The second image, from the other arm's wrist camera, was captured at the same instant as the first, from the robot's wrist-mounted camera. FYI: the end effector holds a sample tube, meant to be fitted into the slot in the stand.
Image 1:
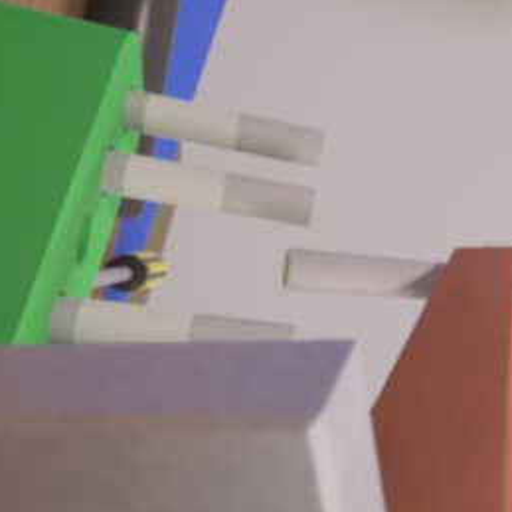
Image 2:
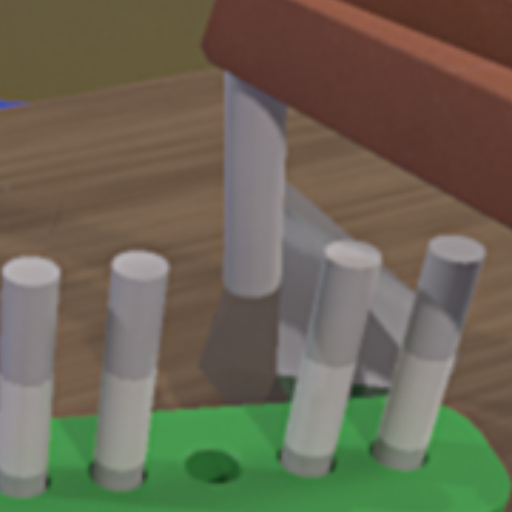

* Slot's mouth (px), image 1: [84, 241]
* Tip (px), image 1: [286, 268]
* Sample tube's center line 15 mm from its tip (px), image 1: [363, 275]
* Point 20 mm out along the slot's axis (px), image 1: [204, 258]
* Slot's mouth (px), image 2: [212, 465]
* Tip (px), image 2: [252, 285]
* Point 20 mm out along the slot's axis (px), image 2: [230, 363]
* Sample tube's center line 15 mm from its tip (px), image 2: [254, 188]
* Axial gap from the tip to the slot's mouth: 34.7 mm
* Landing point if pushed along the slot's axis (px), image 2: [219, 471]
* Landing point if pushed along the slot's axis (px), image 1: [82, 238]
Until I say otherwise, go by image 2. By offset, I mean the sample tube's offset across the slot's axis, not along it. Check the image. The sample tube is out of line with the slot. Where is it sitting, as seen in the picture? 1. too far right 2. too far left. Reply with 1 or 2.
1
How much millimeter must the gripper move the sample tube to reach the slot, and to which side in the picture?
1.2 mm to the left
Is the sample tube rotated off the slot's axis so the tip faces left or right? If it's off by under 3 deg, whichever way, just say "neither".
Right
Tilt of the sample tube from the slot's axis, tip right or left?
Right
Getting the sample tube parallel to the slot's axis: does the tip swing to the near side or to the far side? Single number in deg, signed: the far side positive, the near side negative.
1
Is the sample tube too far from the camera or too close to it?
Too close to the camera, by 1.5 mm.
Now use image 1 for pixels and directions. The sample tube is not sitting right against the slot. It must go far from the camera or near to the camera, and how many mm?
Far from the camera, by 1.9 mm.
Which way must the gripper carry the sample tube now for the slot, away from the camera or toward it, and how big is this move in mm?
Away from the camera, 1.9 mm.
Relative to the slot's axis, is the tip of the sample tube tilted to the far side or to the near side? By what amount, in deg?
7 deg to the near side
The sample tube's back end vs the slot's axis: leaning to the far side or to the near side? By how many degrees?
7 deg to the far side
